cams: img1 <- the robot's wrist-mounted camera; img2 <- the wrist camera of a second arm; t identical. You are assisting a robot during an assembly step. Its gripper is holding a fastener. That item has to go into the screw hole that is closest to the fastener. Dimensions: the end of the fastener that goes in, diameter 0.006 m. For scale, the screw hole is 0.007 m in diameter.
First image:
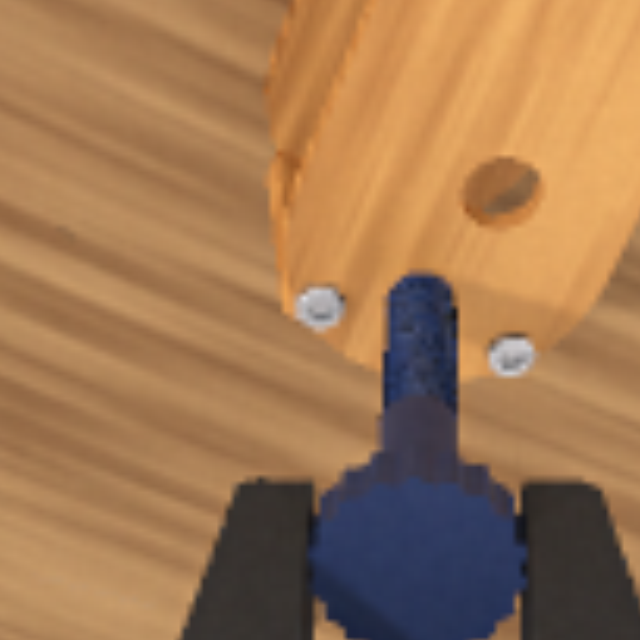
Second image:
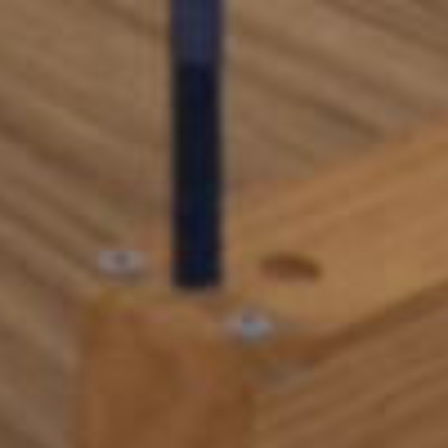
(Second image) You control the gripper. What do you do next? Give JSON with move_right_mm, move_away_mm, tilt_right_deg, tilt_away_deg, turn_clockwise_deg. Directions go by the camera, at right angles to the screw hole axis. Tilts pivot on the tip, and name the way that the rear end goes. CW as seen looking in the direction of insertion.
{"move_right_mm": 9.6, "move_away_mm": 7.2, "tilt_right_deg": 5, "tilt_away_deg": -11, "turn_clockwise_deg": 0}
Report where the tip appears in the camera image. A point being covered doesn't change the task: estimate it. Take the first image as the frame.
[421, 301]
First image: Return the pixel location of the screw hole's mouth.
[502, 193]
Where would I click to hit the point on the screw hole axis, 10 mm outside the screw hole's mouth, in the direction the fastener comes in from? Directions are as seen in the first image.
[523, 256]
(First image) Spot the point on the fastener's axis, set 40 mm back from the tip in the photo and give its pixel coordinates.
[417, 547]
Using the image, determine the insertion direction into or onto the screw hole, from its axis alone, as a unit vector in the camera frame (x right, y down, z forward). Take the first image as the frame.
[-0.14, -0.35, 0.93]
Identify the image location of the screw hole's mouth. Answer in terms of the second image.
[289, 268]
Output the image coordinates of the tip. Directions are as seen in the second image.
[196, 283]
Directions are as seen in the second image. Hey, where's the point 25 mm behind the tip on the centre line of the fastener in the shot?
[195, 41]
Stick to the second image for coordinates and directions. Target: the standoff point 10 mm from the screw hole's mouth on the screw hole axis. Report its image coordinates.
[296, 179]
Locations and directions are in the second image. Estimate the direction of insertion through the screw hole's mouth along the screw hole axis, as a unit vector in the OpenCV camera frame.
[-0.06, 0.98, 0.17]
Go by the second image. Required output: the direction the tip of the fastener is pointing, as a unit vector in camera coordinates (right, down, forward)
[0.00, 1.00, -0.02]
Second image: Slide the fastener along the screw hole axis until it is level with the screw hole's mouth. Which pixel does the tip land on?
[196, 290]
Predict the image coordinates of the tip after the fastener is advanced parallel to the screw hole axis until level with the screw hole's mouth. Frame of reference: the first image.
[420, 297]
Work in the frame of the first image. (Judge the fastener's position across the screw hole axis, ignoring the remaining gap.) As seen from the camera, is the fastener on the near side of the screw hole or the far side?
far
